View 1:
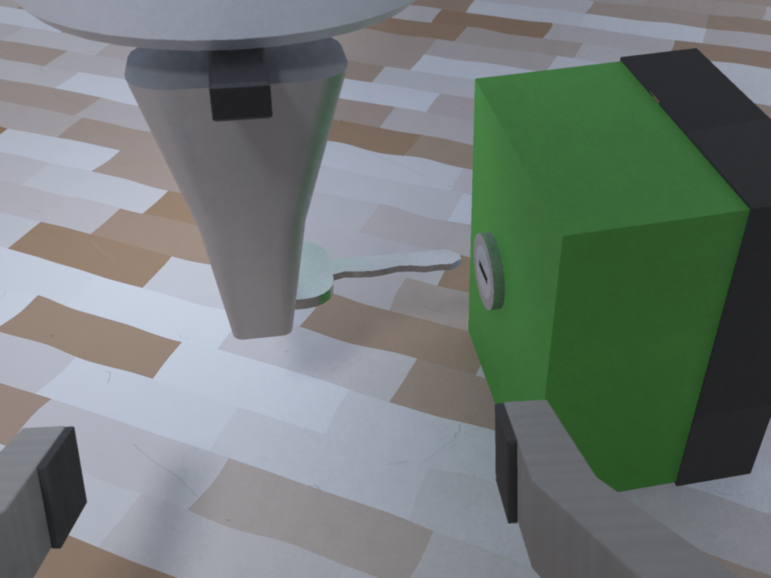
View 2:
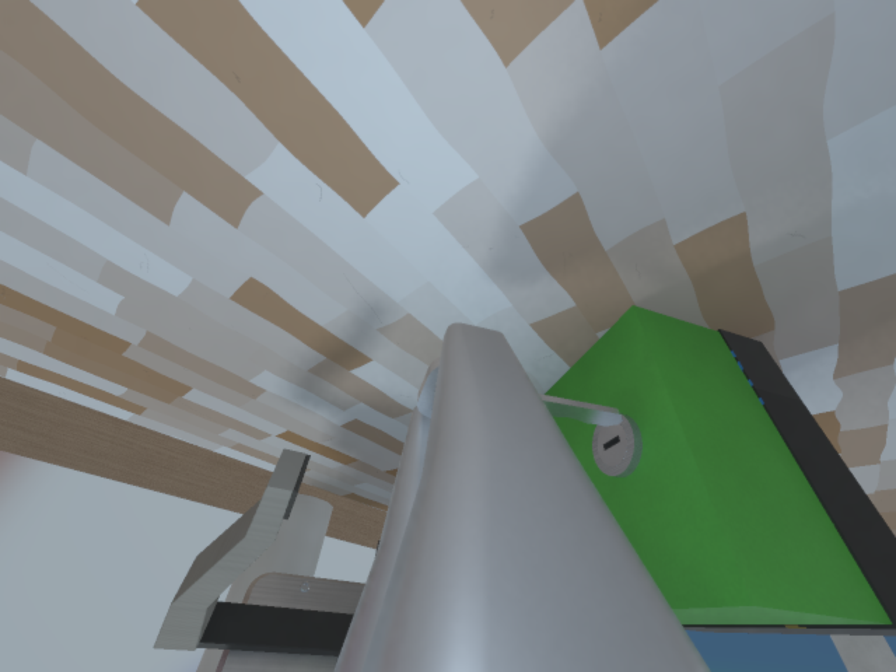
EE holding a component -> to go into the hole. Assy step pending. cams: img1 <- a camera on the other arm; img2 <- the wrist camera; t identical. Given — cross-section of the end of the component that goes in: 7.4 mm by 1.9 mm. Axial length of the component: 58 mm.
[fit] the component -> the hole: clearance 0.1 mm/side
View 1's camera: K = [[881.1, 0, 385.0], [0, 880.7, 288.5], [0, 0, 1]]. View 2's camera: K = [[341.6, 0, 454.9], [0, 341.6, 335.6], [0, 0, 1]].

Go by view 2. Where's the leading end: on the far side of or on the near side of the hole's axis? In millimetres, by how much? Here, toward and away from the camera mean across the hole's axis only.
near side, 6 mm

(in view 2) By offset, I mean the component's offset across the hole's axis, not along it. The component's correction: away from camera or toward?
Away from the camera.

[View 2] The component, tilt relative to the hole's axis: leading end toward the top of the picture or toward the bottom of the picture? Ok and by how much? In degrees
up, 3°

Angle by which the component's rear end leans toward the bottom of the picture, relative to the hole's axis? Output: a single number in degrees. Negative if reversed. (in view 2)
3

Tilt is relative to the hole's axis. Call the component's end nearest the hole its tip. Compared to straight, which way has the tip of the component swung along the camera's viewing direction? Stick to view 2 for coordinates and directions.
Away from the camera

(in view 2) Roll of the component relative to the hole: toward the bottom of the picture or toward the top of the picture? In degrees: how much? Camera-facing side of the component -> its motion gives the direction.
up, 5°

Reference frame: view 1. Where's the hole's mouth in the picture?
(483, 271)

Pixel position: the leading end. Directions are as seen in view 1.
(460, 259)

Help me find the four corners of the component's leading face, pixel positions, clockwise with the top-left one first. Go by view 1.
(459, 253), (461, 258), (460, 264), (458, 259)

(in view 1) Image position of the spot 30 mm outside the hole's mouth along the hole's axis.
(360, 289)

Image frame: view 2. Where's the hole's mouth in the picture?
(611, 443)

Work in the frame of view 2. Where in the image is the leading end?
(619, 419)

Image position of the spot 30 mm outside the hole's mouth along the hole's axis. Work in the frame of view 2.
(521, 423)

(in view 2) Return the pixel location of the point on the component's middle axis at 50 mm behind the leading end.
(454, 390)

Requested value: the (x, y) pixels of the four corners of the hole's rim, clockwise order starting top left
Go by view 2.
(603, 444), (618, 434), (620, 441), (604, 451)

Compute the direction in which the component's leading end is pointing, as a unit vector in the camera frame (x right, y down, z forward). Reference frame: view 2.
[0.95, 0.21, 0.22]

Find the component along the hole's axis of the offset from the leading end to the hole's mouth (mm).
3 mm

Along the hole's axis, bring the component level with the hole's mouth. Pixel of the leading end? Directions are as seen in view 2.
(629, 422)

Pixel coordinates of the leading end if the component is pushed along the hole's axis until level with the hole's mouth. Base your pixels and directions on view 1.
(473, 257)

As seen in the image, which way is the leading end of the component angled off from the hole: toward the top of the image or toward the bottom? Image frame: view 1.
bottom

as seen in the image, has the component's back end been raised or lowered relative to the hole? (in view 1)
it's been raised.

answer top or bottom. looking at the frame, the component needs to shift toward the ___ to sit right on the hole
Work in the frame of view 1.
bottom

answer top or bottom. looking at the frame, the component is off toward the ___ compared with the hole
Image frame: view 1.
top
